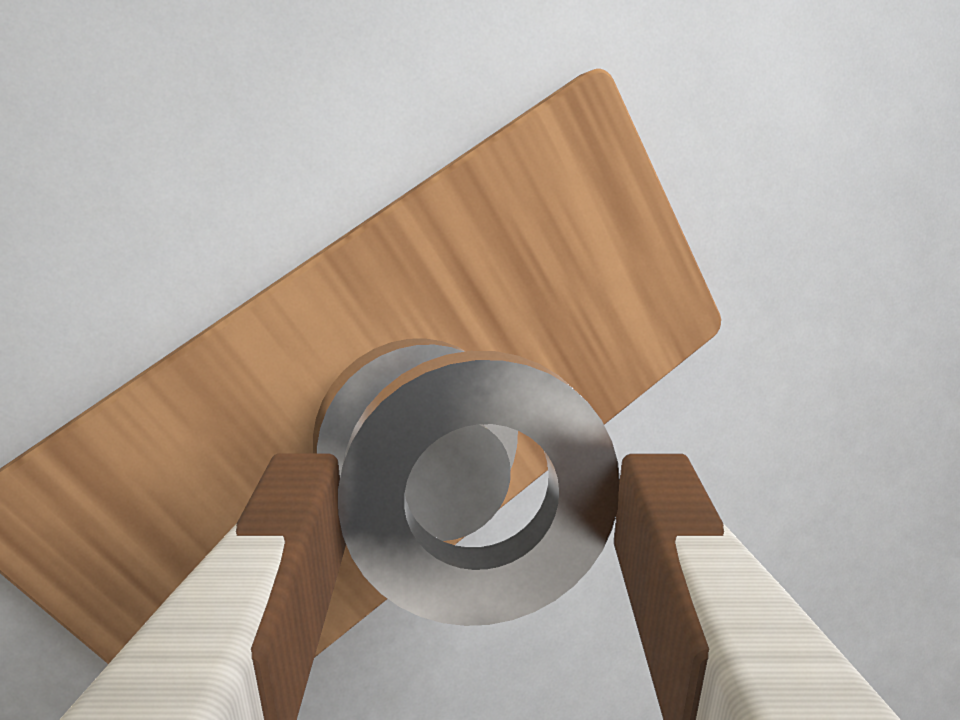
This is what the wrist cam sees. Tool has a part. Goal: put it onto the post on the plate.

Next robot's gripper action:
Tilt the part's back end 13 degrees right, pivoting on its leading end. Shift the part 5 mm toward the bottom of the picture. Then guide it straight on.
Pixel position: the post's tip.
(452, 481)
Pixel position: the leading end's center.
(477, 480)
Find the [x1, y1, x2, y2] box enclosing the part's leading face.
[342, 350, 604, 599]
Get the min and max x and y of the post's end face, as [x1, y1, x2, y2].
[389, 421, 510, 540]
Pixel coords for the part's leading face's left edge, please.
(342, 487)
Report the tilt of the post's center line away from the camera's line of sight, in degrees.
29 degrees
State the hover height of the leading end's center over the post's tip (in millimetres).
11 mm
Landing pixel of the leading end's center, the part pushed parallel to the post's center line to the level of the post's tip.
(453, 454)
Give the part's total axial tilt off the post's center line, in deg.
13 degrees
